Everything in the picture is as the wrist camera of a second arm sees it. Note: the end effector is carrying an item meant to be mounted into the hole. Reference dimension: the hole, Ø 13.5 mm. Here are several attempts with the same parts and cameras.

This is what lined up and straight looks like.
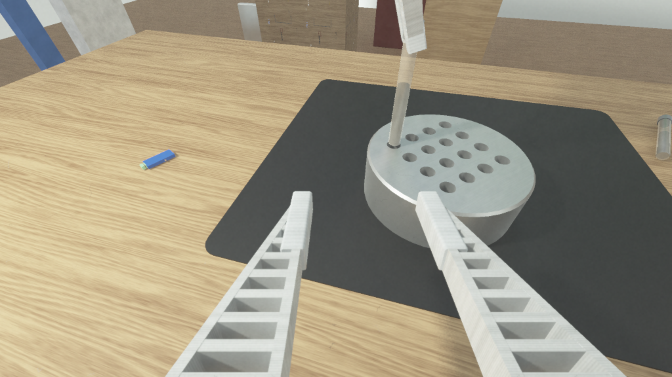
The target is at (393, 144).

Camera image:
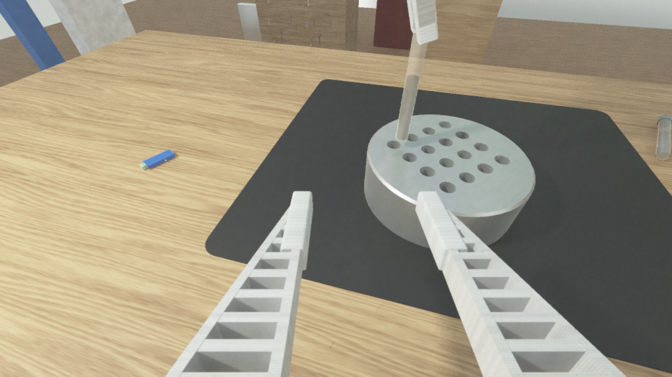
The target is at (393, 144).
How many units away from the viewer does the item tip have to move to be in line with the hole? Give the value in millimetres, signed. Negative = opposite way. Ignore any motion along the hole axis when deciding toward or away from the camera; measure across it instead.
2
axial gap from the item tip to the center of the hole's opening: 10 mm

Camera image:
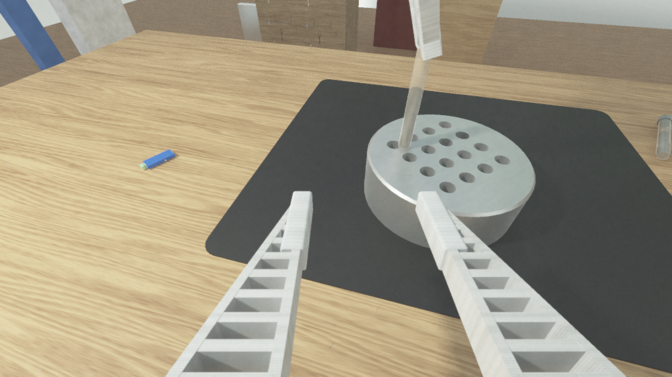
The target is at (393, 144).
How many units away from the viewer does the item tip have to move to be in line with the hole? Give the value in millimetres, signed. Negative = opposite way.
1
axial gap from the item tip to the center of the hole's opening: 0 mm

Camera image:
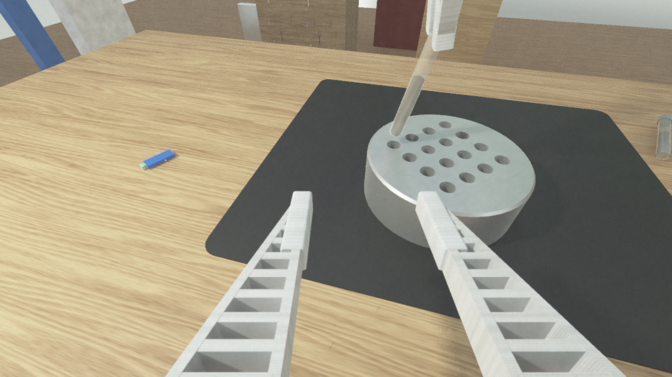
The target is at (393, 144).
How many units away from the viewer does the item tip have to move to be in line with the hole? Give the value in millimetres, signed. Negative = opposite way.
-3
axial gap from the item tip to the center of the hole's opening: 11 mm

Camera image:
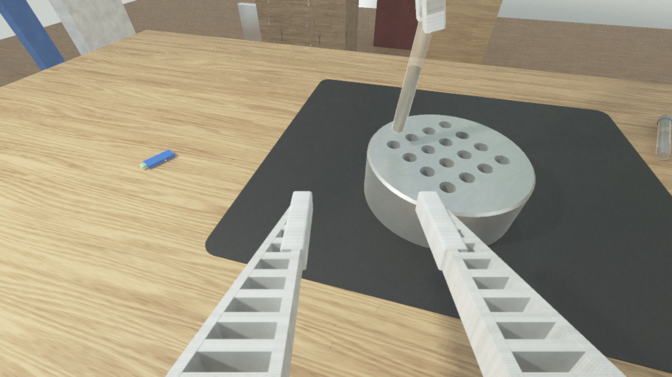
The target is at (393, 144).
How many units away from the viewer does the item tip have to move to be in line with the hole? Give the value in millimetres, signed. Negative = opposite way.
4
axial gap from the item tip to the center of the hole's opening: 18 mm

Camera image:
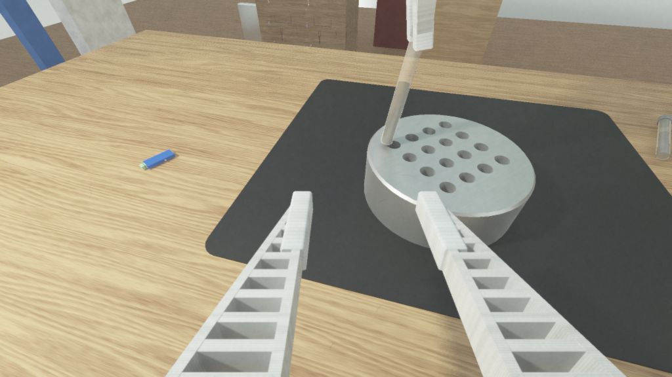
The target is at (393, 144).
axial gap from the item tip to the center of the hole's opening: 2 mm

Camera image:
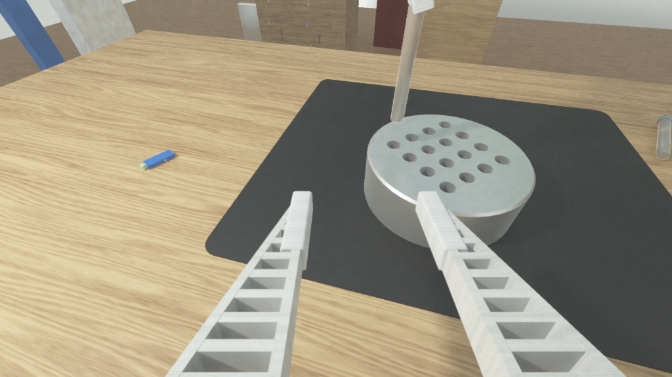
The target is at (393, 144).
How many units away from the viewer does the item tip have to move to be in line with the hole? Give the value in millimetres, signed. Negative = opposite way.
1
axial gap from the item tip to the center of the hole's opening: 27 mm

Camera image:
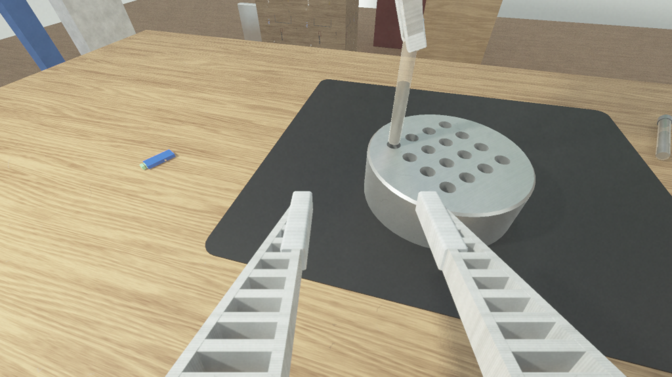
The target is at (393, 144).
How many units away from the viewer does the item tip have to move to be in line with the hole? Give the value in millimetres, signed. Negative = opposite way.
-1
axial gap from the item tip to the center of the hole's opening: 3 mm
